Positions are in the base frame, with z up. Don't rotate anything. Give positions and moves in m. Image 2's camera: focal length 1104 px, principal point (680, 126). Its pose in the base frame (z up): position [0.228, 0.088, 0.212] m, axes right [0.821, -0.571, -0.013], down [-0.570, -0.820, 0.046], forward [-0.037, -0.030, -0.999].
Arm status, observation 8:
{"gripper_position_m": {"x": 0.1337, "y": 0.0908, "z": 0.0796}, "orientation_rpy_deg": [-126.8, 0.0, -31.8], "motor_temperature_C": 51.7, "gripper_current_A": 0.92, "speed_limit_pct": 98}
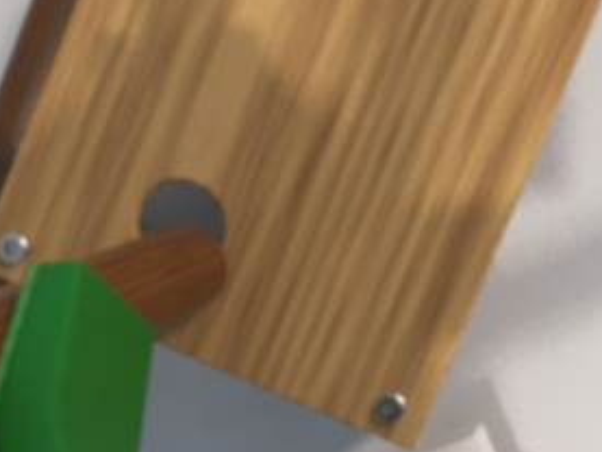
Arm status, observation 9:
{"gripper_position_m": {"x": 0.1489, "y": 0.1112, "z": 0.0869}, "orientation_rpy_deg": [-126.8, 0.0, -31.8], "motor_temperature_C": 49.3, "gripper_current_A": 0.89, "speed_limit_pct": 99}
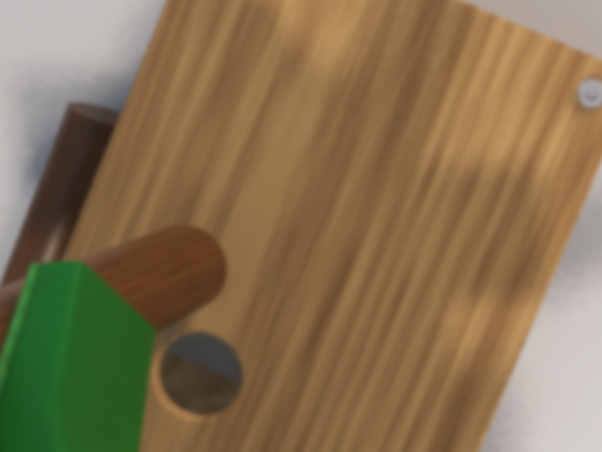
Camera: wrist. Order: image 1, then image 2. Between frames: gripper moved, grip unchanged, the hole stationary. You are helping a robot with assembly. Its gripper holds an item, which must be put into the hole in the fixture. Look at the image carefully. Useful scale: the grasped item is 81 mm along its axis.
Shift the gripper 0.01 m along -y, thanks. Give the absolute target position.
{"x": 0.1489, "y": 0.1012, "z": 0.0869}
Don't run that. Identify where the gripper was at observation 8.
{"x": 0.1337, "y": 0.0908, "z": 0.0796}
